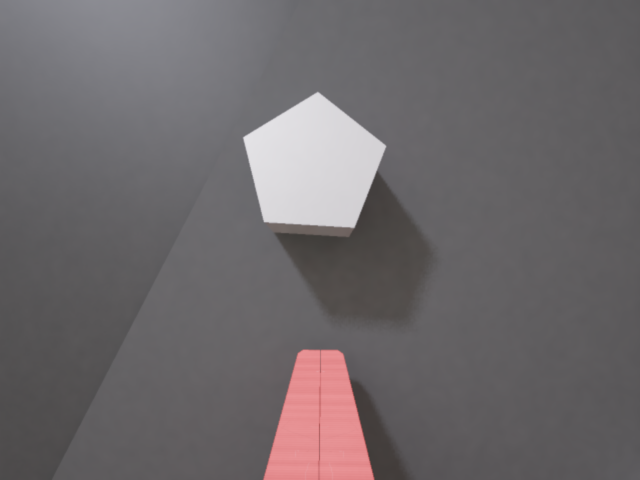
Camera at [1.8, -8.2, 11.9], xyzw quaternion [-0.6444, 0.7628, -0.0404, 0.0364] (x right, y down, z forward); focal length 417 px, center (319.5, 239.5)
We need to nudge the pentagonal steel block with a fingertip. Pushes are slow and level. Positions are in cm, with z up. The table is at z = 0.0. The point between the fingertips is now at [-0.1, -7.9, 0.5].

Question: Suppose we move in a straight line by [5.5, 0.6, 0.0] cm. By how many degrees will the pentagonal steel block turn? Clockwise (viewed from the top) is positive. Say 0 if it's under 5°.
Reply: 42
